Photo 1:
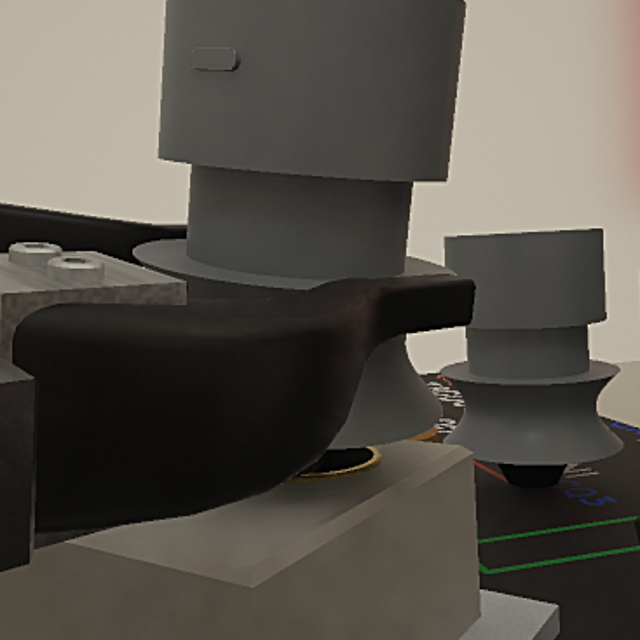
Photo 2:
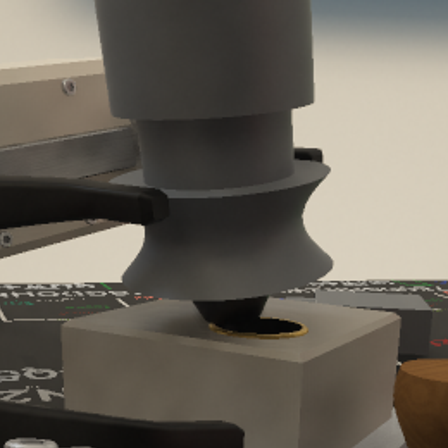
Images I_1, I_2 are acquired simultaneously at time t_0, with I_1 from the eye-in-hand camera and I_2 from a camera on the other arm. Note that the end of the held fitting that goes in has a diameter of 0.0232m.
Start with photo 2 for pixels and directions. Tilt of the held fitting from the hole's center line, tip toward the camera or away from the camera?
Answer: Away
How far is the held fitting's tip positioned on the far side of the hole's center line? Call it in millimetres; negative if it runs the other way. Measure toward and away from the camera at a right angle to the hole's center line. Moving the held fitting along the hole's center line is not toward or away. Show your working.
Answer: Photo 2: tip at [232, 314], hole at [258, 325]
Photo 1: tip at [279, 458], hole at [311, 456]
Let g be the gap along the axis, d the offset away from photo 2's camera, and s the offset to the right in photo 2
s ≈ -7.5 mm
In photo 2 it looks 2.6 mm out along the axis: 0.98 g + 0.19 d = 2.6
In photo 1 it looks -6.0 mm across the axis (right is positive): -0.99 d + 0.12 s = -6.0
Solving: g = 1.7 mm, d = 5.2 mm
Answer: 5.2
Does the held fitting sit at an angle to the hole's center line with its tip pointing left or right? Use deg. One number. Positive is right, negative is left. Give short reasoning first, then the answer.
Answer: Tip at [232, 314]
50 mm back along its center line: [215, 124]
If it were straight, that would be at [237, 123]
The difference has a component of 21.2 px left
At about 3.9 px/mm, that's 21.2 / 3.9 = 5.4 mm
Its upper end leans asin(5.4 / 50) = 6° that way, so its tip points right
Answer: 6
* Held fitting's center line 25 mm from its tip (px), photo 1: [289, 328]
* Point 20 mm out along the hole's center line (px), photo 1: [305, 354]
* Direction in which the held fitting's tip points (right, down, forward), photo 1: [-0.08, 0.98, 0.16]
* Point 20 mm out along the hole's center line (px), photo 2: [261, 251]
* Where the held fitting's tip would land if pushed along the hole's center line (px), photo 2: [232, 320]
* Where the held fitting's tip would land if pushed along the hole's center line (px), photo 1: [279, 467]
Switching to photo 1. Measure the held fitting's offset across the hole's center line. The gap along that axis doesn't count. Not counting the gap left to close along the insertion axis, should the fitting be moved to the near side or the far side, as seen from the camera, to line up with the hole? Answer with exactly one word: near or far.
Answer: far
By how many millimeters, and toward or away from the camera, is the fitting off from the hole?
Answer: 6.7 mm toward the camera.
